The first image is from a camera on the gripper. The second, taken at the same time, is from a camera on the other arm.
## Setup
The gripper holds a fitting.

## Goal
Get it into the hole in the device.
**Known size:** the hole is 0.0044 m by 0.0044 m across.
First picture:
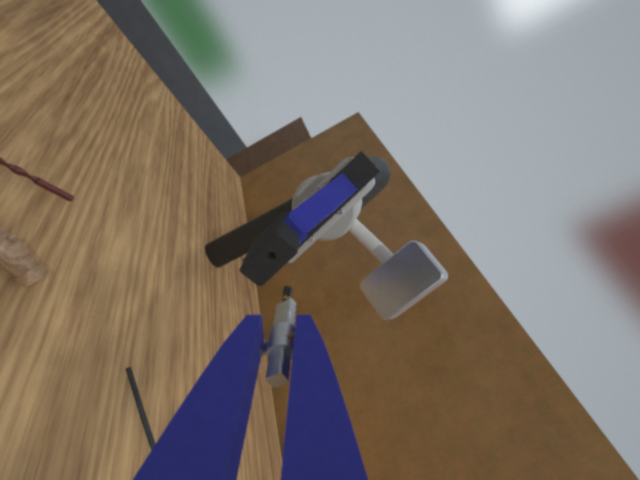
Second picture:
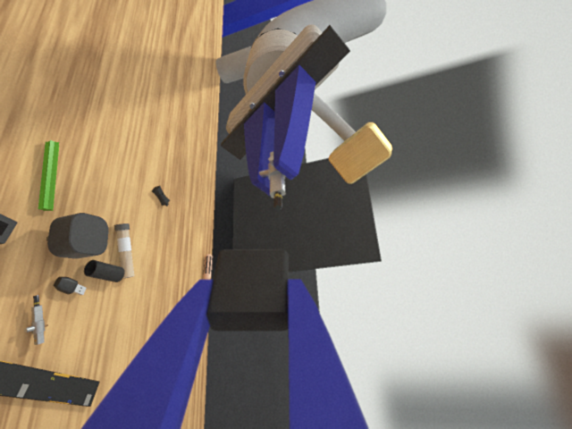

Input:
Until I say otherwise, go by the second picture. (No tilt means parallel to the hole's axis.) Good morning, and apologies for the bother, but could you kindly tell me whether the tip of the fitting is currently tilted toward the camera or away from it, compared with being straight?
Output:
Away
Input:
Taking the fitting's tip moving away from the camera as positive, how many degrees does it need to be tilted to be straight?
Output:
-5°
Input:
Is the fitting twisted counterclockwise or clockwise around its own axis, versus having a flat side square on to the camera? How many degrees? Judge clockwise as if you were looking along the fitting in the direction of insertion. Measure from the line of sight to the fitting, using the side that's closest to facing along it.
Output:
Hard to tell from this view: probably between 54° clockwise and 10° clockwise. I'd look again from closer, or from another side.
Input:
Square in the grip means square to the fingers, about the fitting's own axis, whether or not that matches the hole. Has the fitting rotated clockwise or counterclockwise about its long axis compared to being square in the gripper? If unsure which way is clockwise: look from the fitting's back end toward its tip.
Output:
Counterclockwise
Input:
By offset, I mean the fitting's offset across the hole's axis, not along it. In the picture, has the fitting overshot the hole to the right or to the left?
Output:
It has overshot to the right.
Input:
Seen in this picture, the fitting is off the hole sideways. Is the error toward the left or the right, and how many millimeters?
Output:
Toward the right, 6.3 mm
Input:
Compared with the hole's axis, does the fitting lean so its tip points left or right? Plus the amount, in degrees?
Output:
Right, 3°
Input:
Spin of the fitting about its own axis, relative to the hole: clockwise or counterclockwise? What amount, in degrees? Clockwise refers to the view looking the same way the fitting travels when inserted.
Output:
Unclear from this view: somewhere between 37° clockwise and 6° clockwise. I'd look again from closer, or from another side.
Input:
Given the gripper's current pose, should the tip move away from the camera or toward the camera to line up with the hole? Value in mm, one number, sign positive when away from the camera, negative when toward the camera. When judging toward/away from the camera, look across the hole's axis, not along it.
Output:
+9.2
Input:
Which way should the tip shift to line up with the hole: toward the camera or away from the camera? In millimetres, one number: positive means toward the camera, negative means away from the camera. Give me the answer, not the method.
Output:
-9.2
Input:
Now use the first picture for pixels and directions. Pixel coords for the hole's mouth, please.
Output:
(271, 256)
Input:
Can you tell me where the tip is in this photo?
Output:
(287, 288)
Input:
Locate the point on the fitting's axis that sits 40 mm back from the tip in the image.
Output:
(278, 370)
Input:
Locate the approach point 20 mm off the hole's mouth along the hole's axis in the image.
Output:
(264, 278)
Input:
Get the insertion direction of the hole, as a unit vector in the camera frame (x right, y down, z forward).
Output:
[0.02, -0.43, 0.90]
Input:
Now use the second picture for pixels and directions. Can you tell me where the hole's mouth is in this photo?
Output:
(262, 261)
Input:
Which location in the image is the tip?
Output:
(278, 207)
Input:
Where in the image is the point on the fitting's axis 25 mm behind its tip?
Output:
(276, 174)
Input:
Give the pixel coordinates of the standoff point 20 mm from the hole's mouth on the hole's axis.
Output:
(264, 229)
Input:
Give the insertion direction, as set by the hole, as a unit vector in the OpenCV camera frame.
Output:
[0.00, 0.68, -0.73]
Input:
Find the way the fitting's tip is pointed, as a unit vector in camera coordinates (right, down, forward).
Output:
[0.05, 0.74, -0.67]
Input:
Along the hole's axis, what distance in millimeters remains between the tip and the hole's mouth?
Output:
26.5 mm
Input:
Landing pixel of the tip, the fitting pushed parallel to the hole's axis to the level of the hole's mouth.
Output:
(277, 248)
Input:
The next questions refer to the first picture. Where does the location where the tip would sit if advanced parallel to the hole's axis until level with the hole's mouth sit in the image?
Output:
(293, 258)
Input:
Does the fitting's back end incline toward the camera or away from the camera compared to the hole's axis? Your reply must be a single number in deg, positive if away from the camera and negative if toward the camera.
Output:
+5
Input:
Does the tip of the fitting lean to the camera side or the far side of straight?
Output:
It leans to the camera side, by 5°.
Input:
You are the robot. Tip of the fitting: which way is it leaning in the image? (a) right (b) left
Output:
b
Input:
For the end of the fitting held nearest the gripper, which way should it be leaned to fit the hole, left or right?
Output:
left
